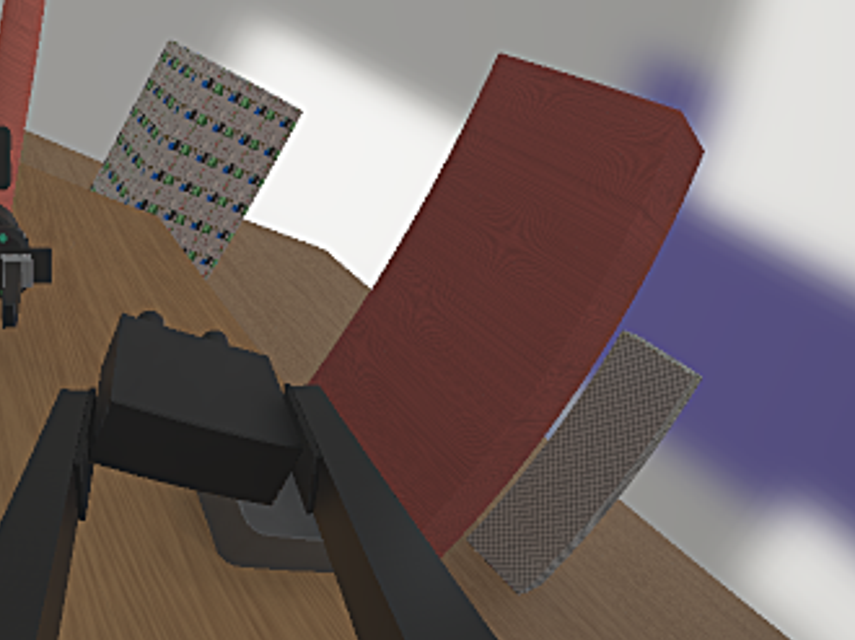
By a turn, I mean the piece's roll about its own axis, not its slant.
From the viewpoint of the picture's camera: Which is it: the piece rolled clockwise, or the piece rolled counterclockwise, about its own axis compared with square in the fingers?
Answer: Clockwise

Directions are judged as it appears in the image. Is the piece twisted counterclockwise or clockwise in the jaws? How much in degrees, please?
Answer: Clockwise, 19°
